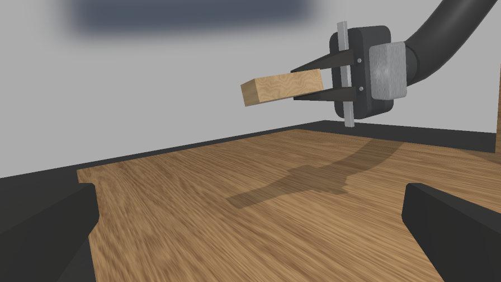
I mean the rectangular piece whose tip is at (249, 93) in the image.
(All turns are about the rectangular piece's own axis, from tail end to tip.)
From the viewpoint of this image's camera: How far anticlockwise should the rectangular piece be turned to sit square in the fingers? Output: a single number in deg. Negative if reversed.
-9
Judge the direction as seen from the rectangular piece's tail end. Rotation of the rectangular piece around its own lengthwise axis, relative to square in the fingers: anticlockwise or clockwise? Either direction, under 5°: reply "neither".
clockwise
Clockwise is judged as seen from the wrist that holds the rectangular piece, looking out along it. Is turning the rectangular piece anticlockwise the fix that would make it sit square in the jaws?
yes
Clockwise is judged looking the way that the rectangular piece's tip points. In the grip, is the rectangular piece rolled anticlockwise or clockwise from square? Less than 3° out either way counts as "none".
clockwise
